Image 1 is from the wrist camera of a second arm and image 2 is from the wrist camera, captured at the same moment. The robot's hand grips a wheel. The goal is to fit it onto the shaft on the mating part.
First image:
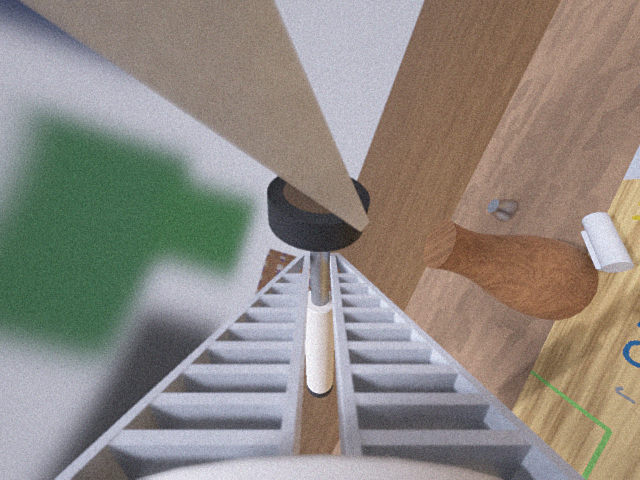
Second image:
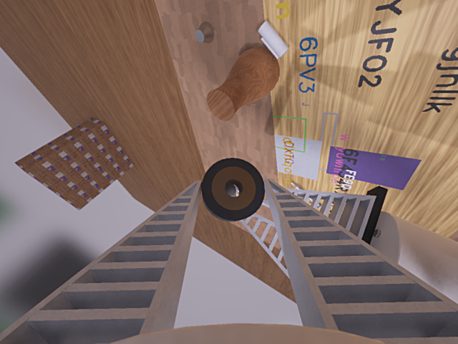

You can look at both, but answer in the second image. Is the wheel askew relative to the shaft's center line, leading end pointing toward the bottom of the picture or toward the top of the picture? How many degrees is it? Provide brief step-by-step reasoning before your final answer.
Leading end at (230, 192)
10 mm back along its center line: (233, 188)
If it were straight, that would be at (230, 188)
The difference has a component of 0.2 px toward the top of the picture
At about 1.63 px/mm, that's 0.2 / 1.63 = 0.1 mm
Its back end leans asin(0.1 / 10) = 1° that way, so its leading end points toward the bottom of the picture
=> down, 1°

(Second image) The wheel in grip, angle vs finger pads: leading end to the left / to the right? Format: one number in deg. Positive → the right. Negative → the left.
-9

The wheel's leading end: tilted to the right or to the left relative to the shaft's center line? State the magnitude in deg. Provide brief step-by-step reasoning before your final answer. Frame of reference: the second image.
Leading end at (230, 192)
10 mm back along its center line: (233, 188)
If it were straight, that would be at (230, 188)
The difference has a component of 2.8 px to the right
At about 1.66 px/mm, that's 2.8 / 1.66 = 1.7 mm
Its back end leans asin(1.7 / 10) = 10° that way, so its leading end points to the left
=> left, 10°

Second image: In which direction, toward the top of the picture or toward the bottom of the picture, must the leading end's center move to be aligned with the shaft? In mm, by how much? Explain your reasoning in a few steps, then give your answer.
Leading end at (230, 192), shaft at (229, 189)
Gap along the axis ≈ 3.8 mm
Pushed straight on, it lands at (231, 193)
Its miss has a component of 3.4 px toward the bottom of the picture
Scale that way ≈ 1.46 px/mm
Offset = 3.4 / 1.46 = 2.3 mm
=> up, 2.3 mm

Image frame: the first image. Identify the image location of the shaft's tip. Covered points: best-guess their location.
(320, 226)

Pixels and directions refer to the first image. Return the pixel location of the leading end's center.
(316, 220)

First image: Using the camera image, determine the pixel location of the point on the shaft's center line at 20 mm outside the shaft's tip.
(320, 179)

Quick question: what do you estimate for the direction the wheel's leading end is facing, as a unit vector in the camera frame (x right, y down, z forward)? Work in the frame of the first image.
[-0.09, 0.75, 0.66]

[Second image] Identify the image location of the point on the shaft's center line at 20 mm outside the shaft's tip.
(228, 182)

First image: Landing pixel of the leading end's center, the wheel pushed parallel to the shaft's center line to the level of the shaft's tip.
(316, 228)

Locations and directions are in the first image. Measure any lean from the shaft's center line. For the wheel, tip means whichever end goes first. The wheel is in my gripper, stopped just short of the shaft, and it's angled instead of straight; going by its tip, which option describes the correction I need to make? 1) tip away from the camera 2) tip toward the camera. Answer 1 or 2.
2
